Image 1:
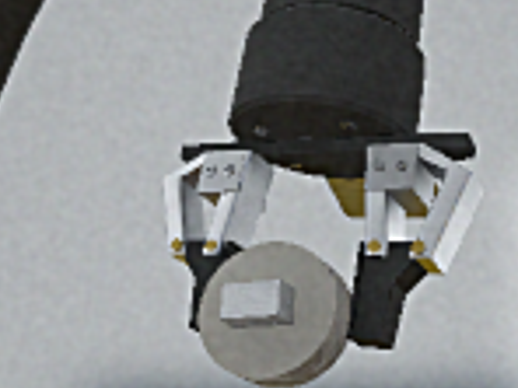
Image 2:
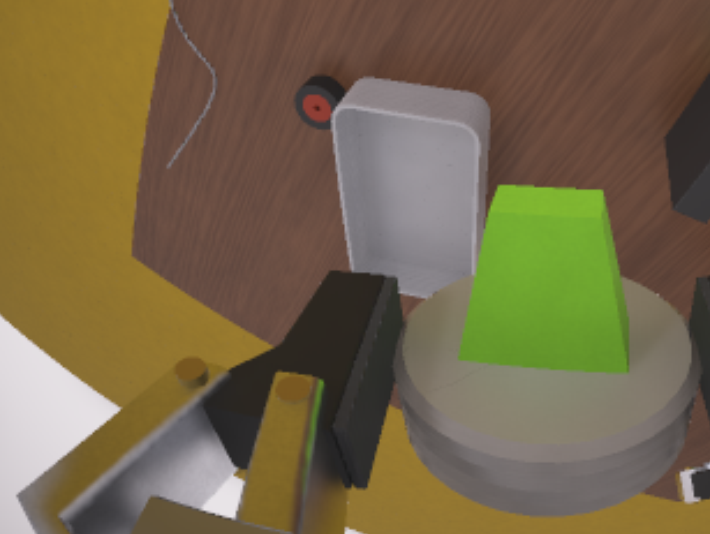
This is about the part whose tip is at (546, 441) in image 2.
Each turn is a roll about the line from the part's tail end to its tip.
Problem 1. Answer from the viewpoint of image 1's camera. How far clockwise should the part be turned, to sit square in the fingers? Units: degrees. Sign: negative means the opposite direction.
6.5
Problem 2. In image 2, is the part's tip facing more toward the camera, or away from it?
away
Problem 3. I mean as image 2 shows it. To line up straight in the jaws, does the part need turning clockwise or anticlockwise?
anticlockwise
